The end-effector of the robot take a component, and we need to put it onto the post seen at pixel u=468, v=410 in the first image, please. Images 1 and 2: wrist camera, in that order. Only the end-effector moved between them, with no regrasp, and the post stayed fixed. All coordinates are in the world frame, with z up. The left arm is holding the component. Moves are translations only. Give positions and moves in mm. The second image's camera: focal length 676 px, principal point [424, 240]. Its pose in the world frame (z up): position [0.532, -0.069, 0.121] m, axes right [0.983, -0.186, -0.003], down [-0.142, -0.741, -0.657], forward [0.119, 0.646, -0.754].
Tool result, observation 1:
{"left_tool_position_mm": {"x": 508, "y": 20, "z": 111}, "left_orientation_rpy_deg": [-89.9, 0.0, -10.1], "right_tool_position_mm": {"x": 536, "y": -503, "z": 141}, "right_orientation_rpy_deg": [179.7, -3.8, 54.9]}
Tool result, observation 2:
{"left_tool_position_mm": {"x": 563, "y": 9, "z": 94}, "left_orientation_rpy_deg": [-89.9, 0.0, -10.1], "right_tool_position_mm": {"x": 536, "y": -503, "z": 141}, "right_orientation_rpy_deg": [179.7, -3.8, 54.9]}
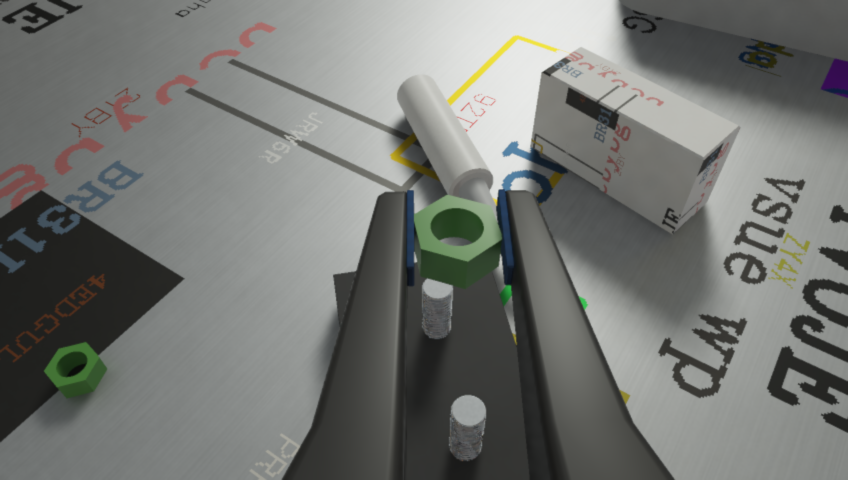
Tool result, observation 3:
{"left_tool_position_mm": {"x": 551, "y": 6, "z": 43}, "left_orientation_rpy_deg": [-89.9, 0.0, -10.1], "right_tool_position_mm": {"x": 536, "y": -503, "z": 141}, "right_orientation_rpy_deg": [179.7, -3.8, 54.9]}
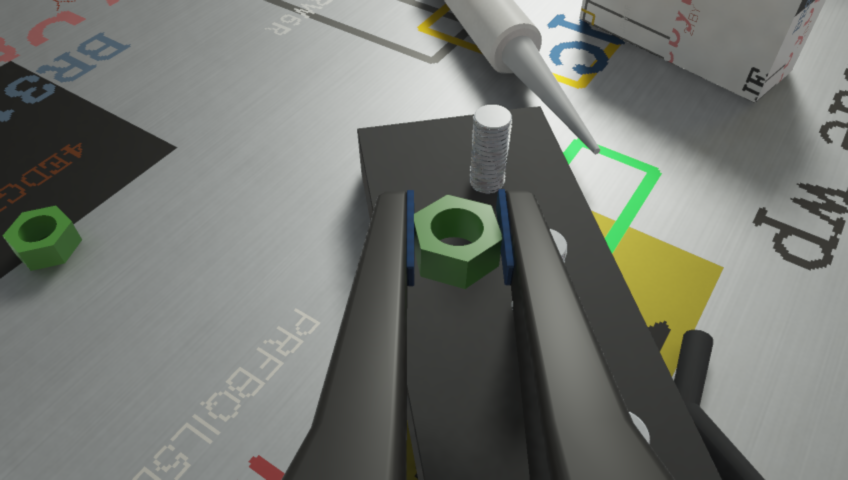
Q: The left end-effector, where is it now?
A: {"x": 551, "y": 6, "z": 43}
